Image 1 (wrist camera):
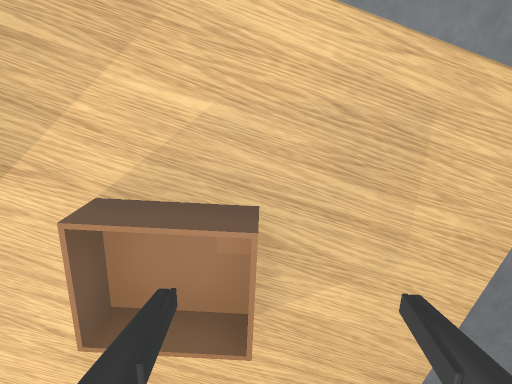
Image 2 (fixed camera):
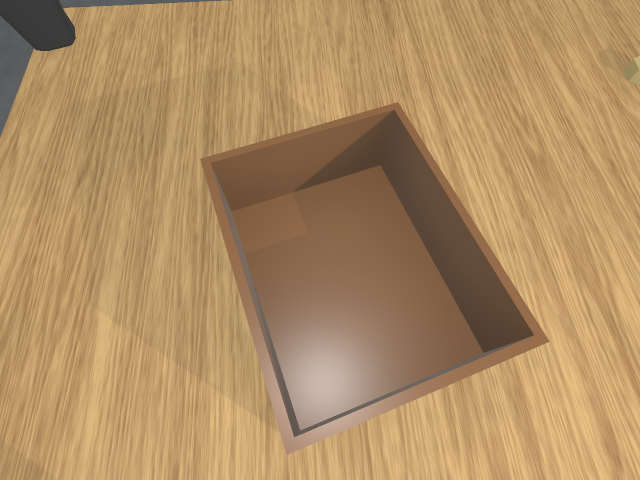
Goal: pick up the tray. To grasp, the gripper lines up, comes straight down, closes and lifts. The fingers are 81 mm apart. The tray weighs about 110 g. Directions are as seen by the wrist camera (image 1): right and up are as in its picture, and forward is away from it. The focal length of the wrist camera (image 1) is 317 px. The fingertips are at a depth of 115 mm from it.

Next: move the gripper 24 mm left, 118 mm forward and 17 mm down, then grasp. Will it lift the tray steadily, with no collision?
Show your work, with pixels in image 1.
Open fingertips: (184, 267) and (293, 269)
Their height above the table: 27 mm
Way in: clear.
The fingers overlap it by 22 mm from their tips.
Width at the pads: 3 mm
Once gripped, the pads press on it head-on.
Weight: about 110 g
Center of mass: (173, 272), 63 mm horizontally from the middle of where it's gripped
The pads can hold that.
Answer: Yes

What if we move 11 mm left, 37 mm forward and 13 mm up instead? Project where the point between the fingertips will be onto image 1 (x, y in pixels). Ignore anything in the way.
(256, 247)

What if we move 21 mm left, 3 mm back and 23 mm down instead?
(230, 366)

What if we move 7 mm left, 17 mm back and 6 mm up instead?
(271, 297)

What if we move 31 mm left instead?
(201, 299)

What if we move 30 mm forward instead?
(281, 277)

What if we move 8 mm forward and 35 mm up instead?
(285, 201)

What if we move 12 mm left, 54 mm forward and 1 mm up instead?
(255, 262)

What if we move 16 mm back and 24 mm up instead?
(292, 240)
